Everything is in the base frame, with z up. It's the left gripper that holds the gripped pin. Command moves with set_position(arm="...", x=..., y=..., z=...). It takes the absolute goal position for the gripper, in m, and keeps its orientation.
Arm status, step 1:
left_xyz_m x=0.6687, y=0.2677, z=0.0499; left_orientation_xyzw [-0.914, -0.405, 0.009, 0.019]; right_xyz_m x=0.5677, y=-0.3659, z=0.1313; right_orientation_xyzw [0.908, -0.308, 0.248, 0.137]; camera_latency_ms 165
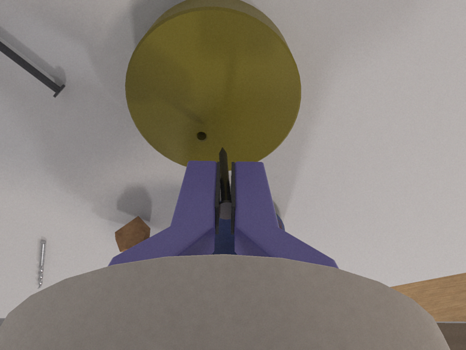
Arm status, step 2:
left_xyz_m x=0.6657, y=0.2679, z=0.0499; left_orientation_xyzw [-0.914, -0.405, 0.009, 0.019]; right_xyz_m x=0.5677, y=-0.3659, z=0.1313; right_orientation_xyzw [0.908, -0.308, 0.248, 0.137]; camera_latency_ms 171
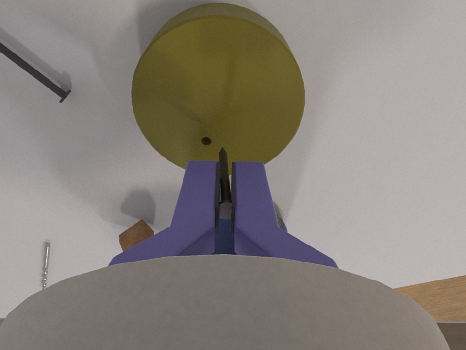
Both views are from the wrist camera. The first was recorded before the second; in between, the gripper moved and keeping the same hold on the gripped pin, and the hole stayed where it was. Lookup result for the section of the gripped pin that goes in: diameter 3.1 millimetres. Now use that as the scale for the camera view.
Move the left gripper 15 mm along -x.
set_position(arm="left", x=0.6507, y=0.2679, z=0.0499)
